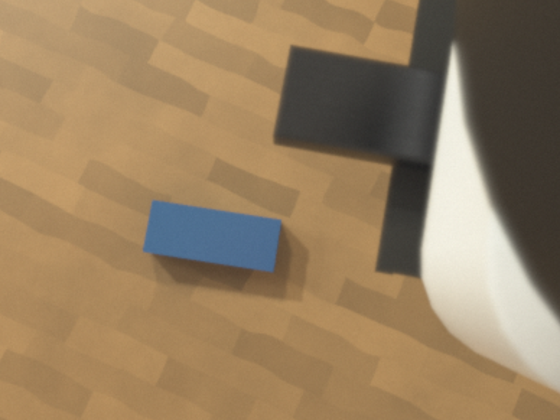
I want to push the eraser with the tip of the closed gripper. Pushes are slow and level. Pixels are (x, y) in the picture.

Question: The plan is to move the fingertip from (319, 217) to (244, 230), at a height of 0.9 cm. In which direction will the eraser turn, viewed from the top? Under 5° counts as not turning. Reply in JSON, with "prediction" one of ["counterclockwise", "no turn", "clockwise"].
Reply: {"prediction": "no turn"}
